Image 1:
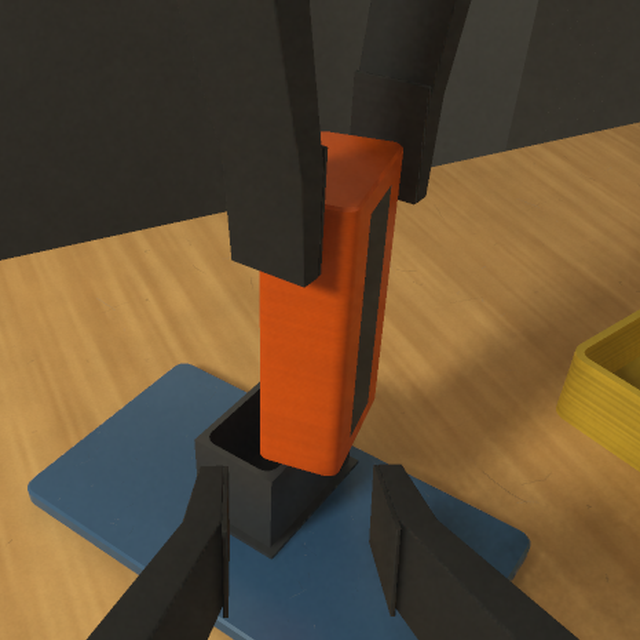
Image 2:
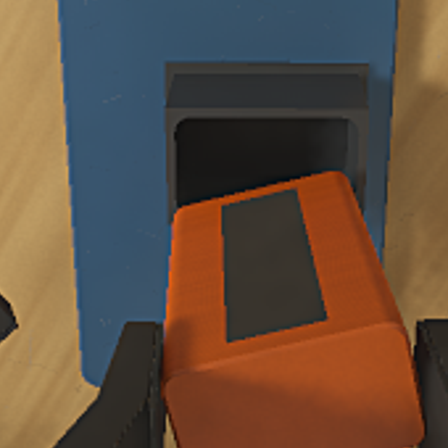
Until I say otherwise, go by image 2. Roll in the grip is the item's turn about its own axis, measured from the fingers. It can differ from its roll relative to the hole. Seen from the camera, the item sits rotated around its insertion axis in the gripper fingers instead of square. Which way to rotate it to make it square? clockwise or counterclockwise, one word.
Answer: clockwise
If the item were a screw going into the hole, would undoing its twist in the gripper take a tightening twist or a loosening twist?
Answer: It would take a tightening twist of 14 degrees.
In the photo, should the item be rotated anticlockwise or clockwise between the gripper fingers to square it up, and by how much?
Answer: It should be rotated 14° clockwise between the fingers.
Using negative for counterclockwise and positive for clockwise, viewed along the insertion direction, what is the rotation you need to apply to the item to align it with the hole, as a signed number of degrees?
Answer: +14°
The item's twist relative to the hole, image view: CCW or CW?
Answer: CCW
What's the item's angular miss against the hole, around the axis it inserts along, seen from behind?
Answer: 14 degrees counterclockwise
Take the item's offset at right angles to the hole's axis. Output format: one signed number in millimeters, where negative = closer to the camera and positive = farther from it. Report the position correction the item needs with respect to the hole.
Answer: -12.0
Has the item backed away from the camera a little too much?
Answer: Yes
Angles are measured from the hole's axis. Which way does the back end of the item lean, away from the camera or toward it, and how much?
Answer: Toward the camera, 2 degrees.
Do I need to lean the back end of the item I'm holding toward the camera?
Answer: No.
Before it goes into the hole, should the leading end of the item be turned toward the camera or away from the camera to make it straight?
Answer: toward
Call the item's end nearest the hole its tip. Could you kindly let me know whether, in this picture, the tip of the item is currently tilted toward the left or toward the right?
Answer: The tip is tilted toward the left.
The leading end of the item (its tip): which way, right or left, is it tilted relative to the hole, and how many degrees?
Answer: Left, 3°
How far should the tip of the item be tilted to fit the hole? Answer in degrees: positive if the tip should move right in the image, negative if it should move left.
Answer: +3°
